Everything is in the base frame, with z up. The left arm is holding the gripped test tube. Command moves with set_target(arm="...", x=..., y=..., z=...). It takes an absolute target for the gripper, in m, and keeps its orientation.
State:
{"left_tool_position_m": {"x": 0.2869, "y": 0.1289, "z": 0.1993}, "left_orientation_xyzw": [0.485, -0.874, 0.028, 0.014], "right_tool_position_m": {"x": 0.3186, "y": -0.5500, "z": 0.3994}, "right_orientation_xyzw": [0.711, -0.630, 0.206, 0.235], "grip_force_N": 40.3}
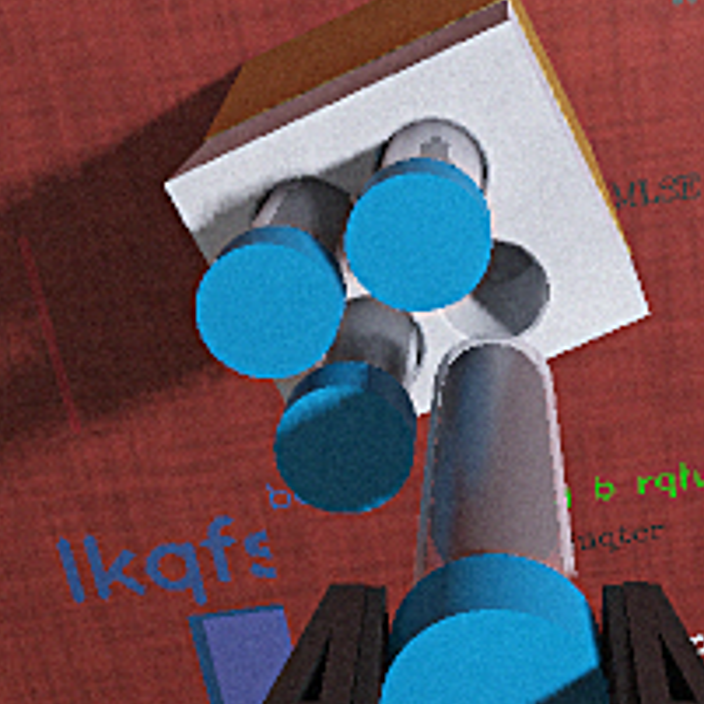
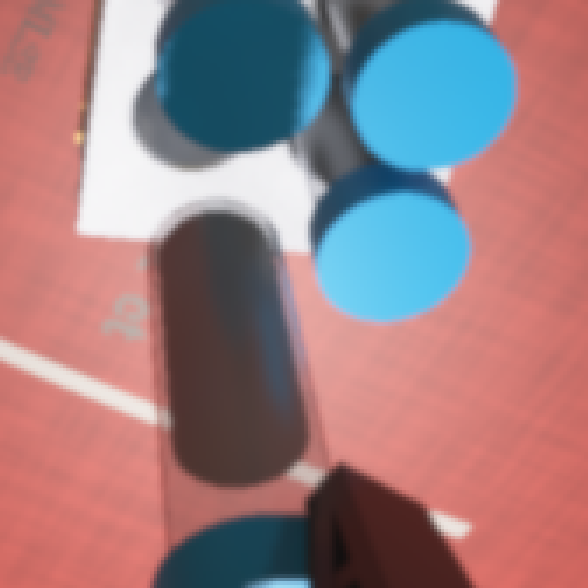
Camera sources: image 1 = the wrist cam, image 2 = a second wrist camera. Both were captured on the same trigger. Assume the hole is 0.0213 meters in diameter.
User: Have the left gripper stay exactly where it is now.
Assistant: set_target(arm="left", x=0.2869, y=0.1289, z=0.1993)
